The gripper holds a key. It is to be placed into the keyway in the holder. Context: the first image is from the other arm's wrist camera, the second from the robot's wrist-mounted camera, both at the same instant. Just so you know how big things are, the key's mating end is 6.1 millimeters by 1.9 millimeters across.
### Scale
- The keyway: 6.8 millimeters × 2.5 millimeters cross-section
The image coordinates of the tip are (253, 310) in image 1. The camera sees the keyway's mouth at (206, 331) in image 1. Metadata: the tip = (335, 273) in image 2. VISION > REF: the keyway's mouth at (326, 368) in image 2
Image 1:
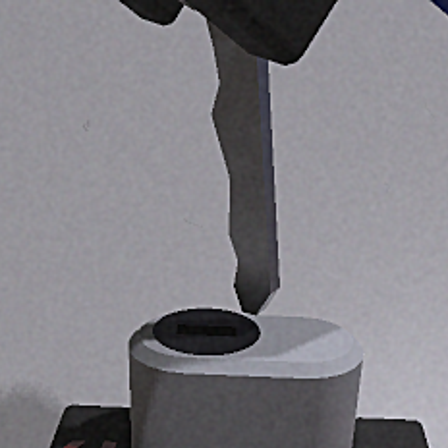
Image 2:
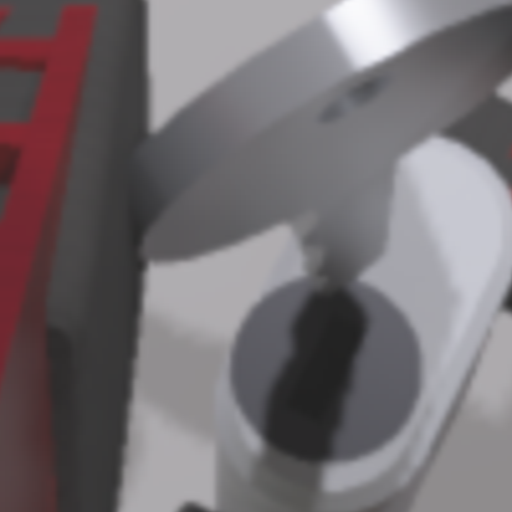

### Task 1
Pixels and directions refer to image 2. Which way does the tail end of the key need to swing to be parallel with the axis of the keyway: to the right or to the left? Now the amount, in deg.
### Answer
right, 1°

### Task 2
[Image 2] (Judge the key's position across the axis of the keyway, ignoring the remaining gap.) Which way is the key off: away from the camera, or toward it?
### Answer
away

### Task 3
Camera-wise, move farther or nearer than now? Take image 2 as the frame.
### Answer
Nearer

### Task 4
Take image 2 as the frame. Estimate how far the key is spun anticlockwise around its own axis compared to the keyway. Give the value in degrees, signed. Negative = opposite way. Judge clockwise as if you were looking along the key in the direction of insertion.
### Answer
-33

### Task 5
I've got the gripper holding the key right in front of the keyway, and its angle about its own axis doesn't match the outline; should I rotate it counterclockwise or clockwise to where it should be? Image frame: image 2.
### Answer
Rotate it 33° counterclockwise.

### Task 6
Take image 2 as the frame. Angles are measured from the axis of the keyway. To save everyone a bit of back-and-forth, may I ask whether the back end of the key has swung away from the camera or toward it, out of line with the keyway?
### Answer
Toward

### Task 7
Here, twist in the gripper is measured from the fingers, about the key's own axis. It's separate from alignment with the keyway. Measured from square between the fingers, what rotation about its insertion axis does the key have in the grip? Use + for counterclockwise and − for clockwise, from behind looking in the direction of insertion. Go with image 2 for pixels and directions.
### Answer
31°

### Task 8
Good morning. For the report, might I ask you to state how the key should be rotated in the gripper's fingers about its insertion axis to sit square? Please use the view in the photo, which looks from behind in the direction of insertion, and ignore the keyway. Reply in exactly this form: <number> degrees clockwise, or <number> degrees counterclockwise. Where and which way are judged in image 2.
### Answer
31 degrees clockwise

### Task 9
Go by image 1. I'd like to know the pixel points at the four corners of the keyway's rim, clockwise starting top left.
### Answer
(177, 324), (236, 327), (236, 337), (175, 334)

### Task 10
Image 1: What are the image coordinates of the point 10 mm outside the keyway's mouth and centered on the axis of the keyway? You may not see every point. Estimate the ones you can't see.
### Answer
(208, 245)

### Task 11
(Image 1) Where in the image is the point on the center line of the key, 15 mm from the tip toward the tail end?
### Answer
(244, 178)

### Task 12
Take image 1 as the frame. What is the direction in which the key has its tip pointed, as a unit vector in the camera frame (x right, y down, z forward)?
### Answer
[0.09, 0.83, 0.56]

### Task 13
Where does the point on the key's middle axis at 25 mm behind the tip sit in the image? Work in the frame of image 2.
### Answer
(336, 187)

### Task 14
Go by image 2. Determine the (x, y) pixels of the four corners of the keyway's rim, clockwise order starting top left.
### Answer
(332, 312), (368, 330), (320, 424), (284, 406)

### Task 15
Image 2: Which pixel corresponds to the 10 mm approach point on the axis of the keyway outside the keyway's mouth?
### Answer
(333, 326)

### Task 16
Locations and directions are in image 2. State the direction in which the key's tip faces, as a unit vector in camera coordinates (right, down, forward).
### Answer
[0.03, 0.29, 0.96]

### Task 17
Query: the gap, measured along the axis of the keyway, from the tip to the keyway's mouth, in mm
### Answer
1.8 mm

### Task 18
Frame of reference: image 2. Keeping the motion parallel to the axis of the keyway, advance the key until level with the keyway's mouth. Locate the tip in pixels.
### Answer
(334, 281)

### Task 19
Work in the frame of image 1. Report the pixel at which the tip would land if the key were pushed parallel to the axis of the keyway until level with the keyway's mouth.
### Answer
(253, 324)
